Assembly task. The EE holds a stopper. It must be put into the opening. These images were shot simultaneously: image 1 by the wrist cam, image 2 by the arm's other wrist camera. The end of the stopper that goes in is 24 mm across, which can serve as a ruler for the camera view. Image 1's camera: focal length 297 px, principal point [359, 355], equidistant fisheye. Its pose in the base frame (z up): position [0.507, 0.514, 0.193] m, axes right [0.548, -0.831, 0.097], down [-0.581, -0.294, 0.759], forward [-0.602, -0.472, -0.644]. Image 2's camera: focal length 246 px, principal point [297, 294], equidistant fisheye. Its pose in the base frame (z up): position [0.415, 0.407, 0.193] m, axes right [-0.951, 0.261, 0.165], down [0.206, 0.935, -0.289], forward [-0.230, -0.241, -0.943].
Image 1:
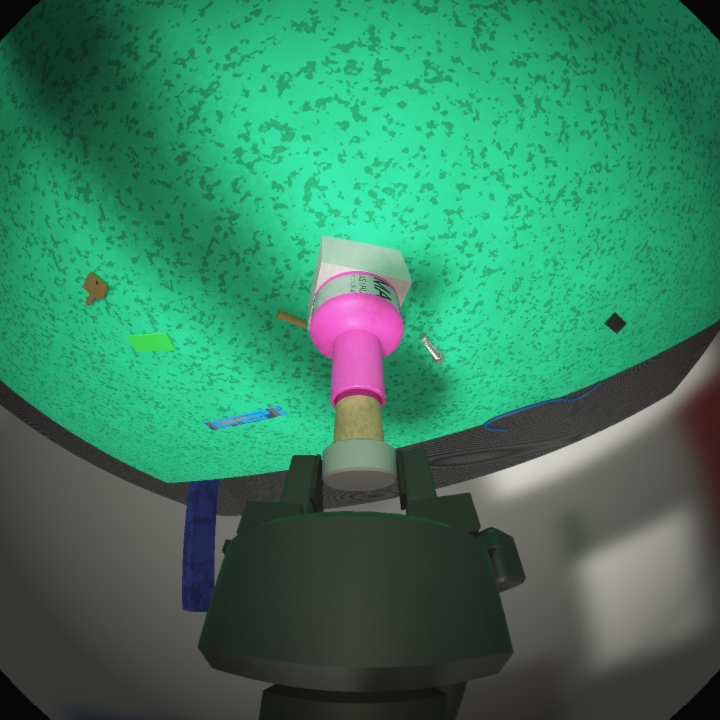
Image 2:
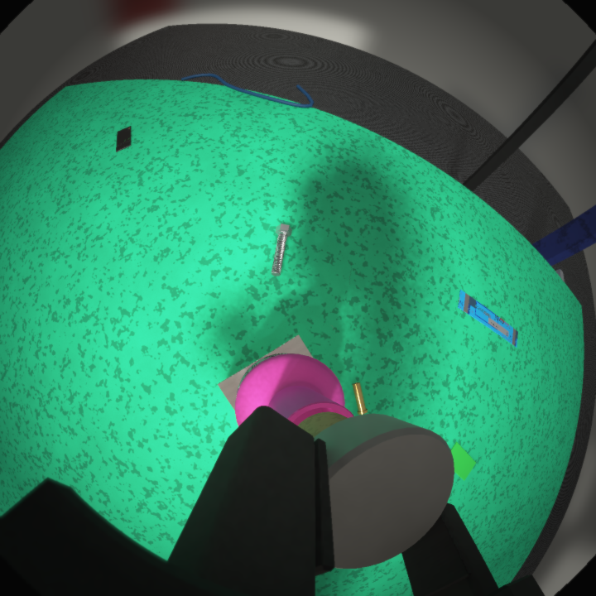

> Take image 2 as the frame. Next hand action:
It's lined up and straight, so slide it straight in.
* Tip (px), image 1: [358, 407]
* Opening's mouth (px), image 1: [358, 402]
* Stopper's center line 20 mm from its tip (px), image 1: [358, 443]
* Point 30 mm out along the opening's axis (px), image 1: [359, 456]
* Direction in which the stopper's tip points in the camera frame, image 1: [-0.02, -0.75, 0.66]
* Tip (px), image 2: [324, 445]
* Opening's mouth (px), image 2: [321, 442]
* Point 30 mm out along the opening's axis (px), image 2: [361, 485]
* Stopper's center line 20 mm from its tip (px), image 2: [349, 472]
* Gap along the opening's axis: 3 mm
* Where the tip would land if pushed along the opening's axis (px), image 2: [321, 442]
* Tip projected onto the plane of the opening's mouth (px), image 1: [358, 402]

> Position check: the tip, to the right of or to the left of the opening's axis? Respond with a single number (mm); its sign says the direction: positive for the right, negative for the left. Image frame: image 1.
0
